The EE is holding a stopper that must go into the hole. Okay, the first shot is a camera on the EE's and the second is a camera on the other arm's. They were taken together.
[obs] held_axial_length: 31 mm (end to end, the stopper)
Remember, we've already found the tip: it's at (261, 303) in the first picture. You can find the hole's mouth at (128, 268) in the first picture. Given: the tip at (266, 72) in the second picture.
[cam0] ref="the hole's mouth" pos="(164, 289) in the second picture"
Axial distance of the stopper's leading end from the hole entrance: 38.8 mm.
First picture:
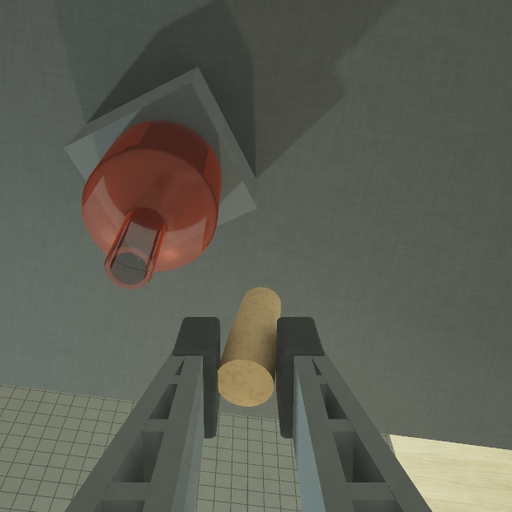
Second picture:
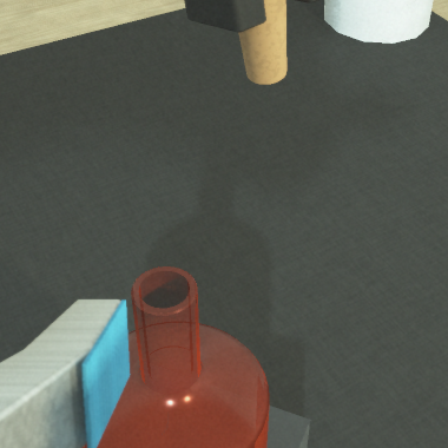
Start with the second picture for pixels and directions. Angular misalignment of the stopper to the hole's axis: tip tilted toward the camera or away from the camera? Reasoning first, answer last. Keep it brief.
Tip at (266, 72)
10 mm back along its center line: (263, 38)
If it were straight, that would be at (268, 36)
The difference has a component of 1.7 px toward the camera
At about 2.12 px/mm, that's 1.7 / 2.12 = 0.8 mm
Its tail end leans asin(0.8 / 10) = 5° that way, so its tip points away from the camera
Final answer: away
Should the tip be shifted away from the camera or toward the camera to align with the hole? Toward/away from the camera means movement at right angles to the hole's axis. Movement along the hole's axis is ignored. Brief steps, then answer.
The second picture: tip at (266, 72), hole at (164, 289)
The first picture: tip at (261, 303), hole at (128, 268)
Let g be the gap along the axis, d the offset away from the second picture's camera, and s the offset to the right in the second picture
s ≈ 25.9 mm
In the second picture it looks 50.9 mm out along the axis: 0.68 g + 0.73 d - 0.07 s = 50.9
In the first picture it looks -3.0 mm out along the axis: 0.53 g - 0.82 d + 0.23 s = -3.0
Solving: g = 38.8 mm, d = 36.0 mm
Final answer: toward
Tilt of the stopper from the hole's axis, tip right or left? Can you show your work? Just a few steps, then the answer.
Tip at (266, 72)
10 mm back along its center line: (263, 38)
If it were straight, that would be at (268, 36)
The difference has a component of 4.8 px left
At about 4.18 px/mm, that's 4.8 / 4.18 = 1.1 mm
Its tail end leans asin(1.1 / 10) = 6° that way, so its tip points right
Final answer: right
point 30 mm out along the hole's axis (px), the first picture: (108, 321)
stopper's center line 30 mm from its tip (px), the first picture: (245, 380)
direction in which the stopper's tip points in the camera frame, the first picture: [0.14, -0.43, 0.89]
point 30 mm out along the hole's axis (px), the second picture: (156, 195)
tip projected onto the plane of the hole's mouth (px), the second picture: (262, 191)
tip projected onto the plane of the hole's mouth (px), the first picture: (259, 236)
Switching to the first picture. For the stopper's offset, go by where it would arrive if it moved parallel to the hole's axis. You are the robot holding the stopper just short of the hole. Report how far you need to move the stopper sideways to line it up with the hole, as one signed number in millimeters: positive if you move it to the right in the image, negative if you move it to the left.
-39.6 mm
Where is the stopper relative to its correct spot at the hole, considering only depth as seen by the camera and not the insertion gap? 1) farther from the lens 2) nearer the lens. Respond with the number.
2
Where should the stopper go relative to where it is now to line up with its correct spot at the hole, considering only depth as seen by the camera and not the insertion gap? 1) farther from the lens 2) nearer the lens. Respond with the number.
1
